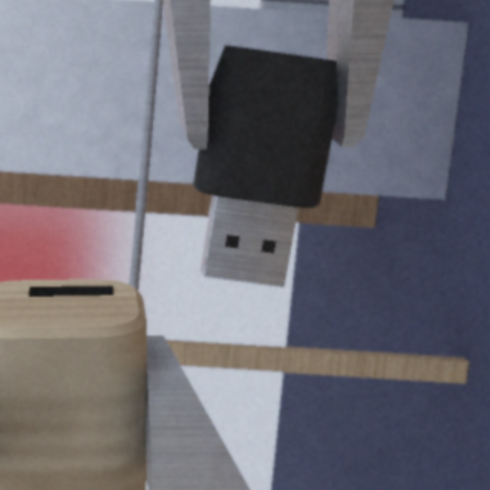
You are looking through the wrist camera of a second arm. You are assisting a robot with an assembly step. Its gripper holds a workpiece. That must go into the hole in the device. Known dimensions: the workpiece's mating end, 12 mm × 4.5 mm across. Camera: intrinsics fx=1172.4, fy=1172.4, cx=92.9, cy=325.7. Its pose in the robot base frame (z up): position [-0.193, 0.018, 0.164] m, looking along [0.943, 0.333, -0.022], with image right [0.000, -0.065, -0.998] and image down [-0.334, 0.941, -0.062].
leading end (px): (241, 279)
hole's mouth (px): (71, 291)
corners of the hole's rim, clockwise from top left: (29, 286), (113, 285), (114, 295), (27, 297)
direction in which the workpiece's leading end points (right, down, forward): [-0.14, 0.96, 0.23]
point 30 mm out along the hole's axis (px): (67, 85)
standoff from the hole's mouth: 1.9 mm
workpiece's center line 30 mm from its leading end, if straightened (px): (248, 70)
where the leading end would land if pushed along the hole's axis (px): (241, 292)
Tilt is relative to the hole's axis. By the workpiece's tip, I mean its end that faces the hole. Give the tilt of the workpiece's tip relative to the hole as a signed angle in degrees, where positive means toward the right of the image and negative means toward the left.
-8°
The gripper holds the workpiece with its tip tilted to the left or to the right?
The tip is tilted to the left.
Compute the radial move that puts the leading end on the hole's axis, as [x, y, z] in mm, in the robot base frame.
[1.7, 2.0, 24.8]
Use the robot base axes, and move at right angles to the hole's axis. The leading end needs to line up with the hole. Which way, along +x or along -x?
+x
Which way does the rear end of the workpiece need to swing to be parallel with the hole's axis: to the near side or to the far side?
near side
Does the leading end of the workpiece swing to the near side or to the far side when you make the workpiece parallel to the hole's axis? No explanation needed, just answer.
far side
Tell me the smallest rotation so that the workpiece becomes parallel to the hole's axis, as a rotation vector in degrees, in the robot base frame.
[-9, 0, -6]
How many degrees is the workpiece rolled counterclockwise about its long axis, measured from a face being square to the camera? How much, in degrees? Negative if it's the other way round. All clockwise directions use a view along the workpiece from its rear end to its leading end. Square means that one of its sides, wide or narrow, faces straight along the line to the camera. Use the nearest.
+10
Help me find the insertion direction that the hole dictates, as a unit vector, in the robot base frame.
[0.00, 1.00, -0.08]
